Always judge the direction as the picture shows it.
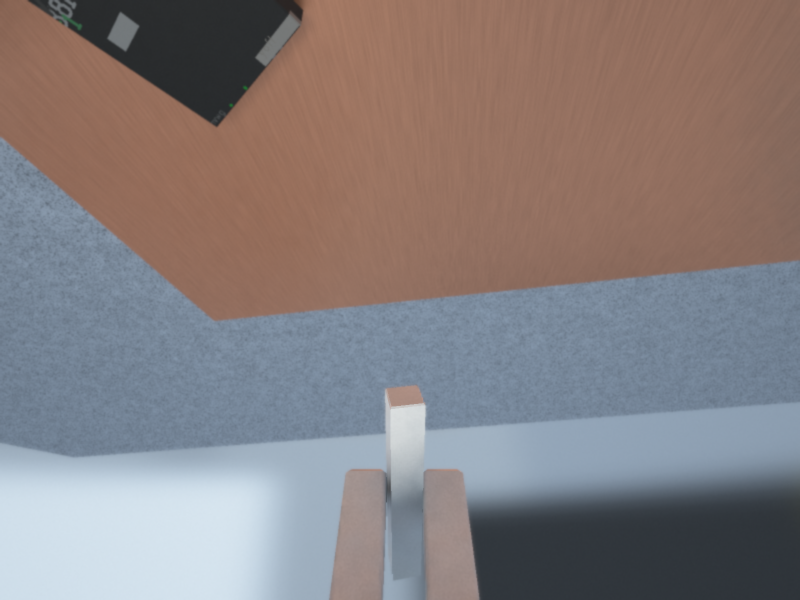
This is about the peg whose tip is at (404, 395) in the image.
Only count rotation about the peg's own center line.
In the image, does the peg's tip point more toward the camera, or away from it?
toward

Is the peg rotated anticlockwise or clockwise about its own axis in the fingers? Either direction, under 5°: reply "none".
anticlockwise
